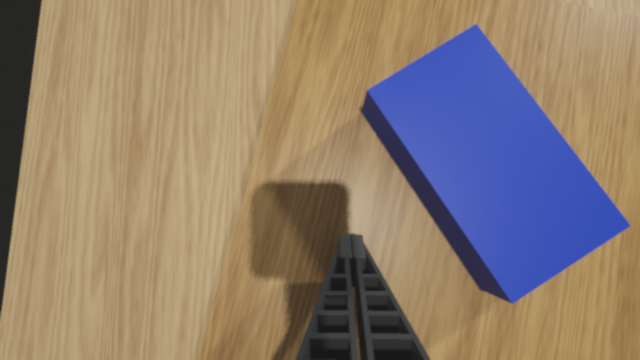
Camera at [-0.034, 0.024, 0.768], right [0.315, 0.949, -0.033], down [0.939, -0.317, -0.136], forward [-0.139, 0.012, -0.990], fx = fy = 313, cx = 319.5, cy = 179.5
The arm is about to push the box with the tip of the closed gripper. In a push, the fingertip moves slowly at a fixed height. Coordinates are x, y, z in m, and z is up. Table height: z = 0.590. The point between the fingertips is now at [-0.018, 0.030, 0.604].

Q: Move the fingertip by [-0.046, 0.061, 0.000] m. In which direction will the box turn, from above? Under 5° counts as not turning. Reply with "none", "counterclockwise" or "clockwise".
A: clockwise
